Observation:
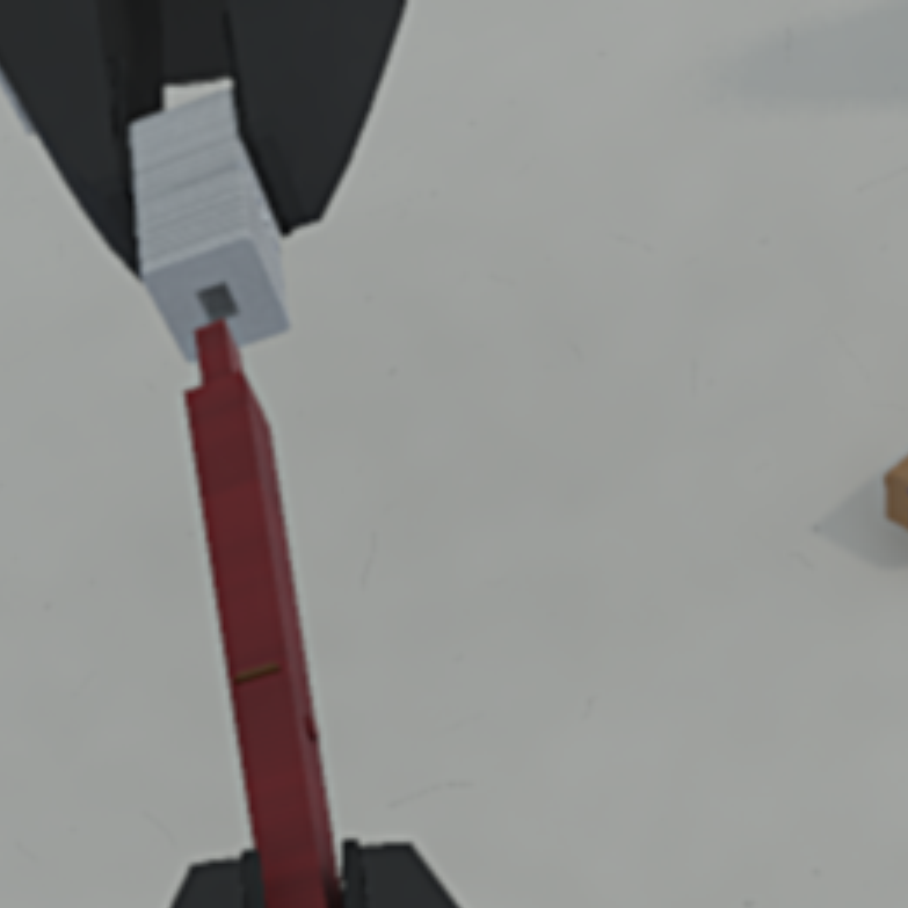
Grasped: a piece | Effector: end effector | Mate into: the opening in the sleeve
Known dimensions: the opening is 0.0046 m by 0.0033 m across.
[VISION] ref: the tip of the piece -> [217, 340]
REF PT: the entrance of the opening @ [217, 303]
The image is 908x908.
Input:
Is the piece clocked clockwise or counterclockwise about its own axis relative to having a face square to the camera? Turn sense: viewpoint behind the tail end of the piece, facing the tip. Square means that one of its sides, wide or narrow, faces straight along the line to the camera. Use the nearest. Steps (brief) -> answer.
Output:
Across its tip, its midline runs from [201, 346] to [232, 334]
Square to the camera, that would run from [200, 343] to [233, 337]
So it's rolled about 14° counterclockwise
Answer: counterclockwise
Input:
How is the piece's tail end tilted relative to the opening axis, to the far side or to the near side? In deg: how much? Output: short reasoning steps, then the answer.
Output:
If it were straight, the piece would be seen about 44° from end-on
It's seen about 41° from end-on
Its tail end leans 44 - 41 = 3° to the near side, so its tip points to the far side
Answer: near side, 3°
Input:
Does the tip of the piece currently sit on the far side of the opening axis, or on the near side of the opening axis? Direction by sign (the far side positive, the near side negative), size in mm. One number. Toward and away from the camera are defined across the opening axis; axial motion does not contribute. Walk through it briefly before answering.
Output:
Tip at [217, 340], opening at [217, 303]
Gap along the axis ≈ 16.6 mm
Pushed straight in, it lands at [203, 215]
Its miss has a component of 89.1 px to the near side
Scale that way ≈ 8.12 px/mm
Offset = 89.1 / 8.12 = 11.0 mm
Answer: -11.0
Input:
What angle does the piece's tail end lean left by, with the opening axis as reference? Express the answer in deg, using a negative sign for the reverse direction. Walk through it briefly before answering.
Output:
Tip at [217, 340]
50 mm back along its center line: [288, 803]
If it were straight, that would be at [269, 823]
The difference has a component of 20.6 px right
At about 13.41 px/mm, that's 20.6 / 13.41 = 1.5 mm
Its tail end leans asin(1.5 / 50) = 2° that way, so its tip points left
Answer: -2
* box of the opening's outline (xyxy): [194, 281, 240, 324]
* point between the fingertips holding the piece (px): [303, 884]
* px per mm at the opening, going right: 9.7
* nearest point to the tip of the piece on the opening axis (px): [231, 424]
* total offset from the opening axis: 11.0 mm
